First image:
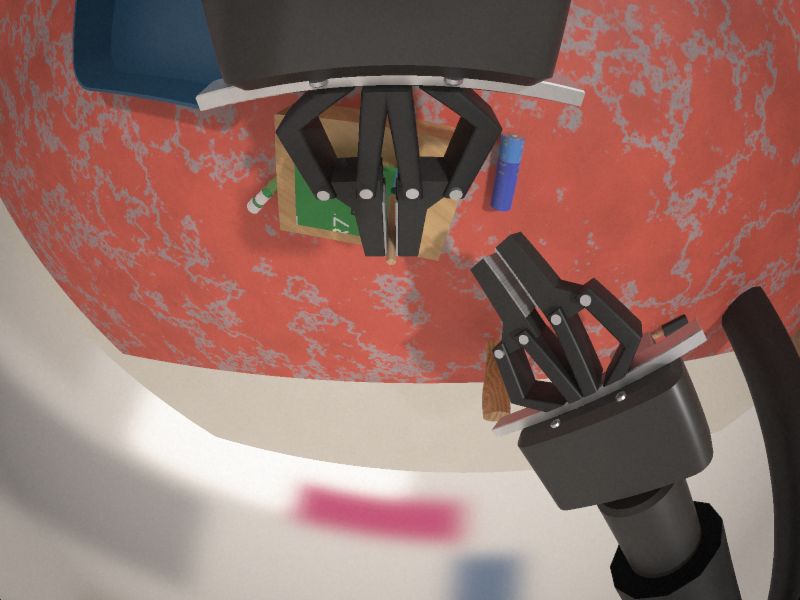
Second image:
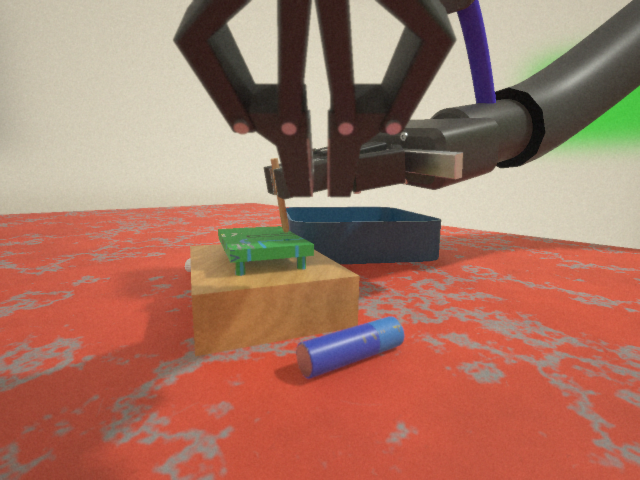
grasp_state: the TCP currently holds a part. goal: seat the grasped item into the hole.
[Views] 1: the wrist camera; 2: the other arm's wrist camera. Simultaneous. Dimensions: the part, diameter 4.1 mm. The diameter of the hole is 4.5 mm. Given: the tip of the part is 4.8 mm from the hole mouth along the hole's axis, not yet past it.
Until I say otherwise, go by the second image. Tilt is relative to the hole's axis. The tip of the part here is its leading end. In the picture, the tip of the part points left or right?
right
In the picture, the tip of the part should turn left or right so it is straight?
left
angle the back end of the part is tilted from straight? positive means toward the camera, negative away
+11.3°
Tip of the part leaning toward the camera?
No
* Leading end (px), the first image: [392, 195]
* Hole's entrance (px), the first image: [394, 190]
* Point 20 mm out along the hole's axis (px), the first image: [389, 210]
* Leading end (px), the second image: [286, 231]
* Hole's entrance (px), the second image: [287, 239]
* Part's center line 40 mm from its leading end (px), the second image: [275, 163]
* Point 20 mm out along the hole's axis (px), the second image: [286, 206]
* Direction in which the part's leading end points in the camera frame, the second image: [0.11, 0.92, 0.37]
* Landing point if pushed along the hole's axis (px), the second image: [286, 239]
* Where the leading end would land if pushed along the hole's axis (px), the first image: [393, 191]
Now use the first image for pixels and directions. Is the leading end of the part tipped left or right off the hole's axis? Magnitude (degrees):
Left, 9.3°
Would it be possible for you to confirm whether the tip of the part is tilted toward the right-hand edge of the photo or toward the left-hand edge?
It is tilted toward the left-hand edge.
